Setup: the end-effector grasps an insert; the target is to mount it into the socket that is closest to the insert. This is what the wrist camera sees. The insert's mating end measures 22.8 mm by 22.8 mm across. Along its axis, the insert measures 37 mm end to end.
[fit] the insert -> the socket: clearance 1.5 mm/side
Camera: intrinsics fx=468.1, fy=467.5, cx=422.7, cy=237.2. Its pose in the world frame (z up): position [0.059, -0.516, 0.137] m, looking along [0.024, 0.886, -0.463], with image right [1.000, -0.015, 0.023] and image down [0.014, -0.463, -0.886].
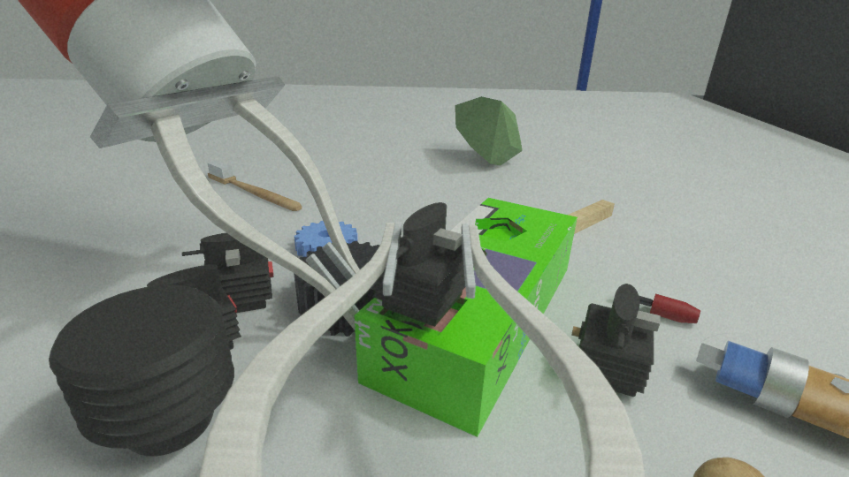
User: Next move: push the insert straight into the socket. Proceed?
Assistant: Yes. It's lined up and straight, so guide it straight in.

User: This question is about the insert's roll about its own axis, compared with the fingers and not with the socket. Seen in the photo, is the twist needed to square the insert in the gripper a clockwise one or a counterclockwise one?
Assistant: It's a counterclockwise twist.

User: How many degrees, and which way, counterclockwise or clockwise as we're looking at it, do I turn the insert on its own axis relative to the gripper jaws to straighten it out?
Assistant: 27 degrees counterclockwise

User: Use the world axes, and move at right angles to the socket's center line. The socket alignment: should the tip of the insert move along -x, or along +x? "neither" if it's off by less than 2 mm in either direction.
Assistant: neither

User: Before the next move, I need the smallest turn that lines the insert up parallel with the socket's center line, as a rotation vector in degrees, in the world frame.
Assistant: [0, 0, 0]

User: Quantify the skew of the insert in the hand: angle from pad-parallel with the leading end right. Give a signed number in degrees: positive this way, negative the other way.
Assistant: -1

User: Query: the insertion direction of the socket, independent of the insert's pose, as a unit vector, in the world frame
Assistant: [0.00, 0.00, -1.00]

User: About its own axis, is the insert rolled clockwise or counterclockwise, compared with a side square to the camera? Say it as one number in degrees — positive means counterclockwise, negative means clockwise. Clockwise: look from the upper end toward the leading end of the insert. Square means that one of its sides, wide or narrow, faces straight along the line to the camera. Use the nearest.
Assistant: -28
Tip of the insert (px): (423, 302)
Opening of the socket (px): (424, 306)
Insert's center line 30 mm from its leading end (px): (425, 234)
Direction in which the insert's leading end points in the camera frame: [-0.03, 0.88, 0.47]
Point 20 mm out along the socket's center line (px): (425, 262)
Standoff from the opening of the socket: 2.1 mm
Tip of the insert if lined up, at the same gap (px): (424, 302)
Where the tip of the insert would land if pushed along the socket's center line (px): (422, 307)
